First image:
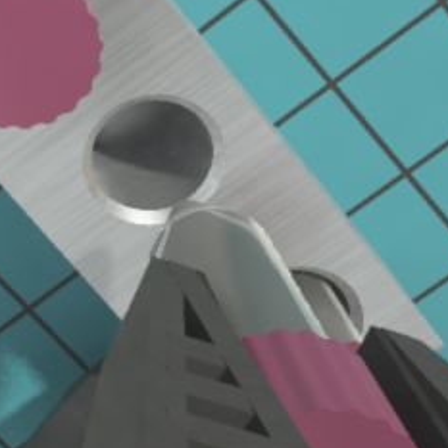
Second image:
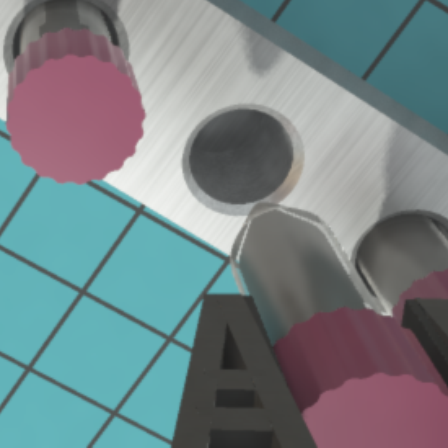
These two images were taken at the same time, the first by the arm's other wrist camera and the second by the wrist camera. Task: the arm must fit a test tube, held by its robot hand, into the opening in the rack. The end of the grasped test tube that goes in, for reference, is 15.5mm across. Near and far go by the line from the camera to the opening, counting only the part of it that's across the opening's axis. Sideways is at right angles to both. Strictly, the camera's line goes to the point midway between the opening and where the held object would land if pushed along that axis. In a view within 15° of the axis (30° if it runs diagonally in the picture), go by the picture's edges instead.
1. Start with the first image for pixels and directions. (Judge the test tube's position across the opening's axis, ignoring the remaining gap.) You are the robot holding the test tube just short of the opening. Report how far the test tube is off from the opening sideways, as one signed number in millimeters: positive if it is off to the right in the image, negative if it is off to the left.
+1.0 mm

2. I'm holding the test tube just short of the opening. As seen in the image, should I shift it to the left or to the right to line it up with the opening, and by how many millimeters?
To the left, 1.0 mm

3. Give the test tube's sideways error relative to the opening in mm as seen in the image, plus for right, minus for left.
+1.0 mm
